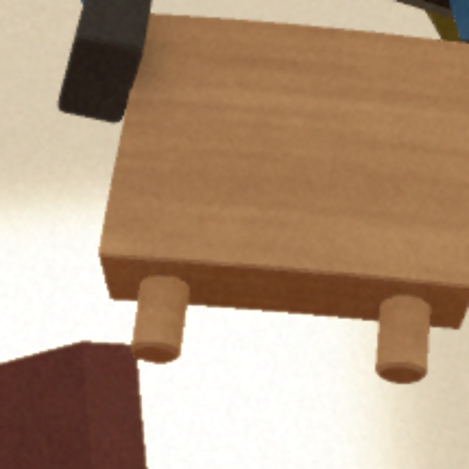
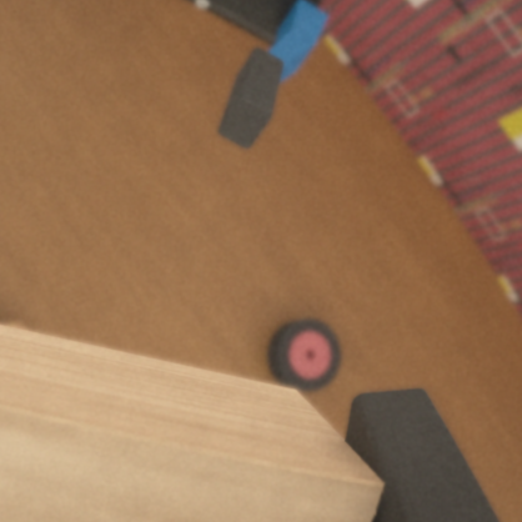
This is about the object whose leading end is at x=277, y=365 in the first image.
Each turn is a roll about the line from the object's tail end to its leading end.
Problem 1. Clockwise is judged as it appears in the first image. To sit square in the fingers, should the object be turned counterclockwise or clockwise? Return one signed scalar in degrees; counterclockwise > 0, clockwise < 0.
-16

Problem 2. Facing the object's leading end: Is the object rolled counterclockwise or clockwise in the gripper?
counterclockwise

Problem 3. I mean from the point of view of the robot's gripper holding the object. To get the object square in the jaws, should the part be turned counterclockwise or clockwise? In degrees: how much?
counterclockwise, 16°

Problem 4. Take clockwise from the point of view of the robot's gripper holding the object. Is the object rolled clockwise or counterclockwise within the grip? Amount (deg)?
clockwise, 16°

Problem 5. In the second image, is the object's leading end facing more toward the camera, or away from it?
away
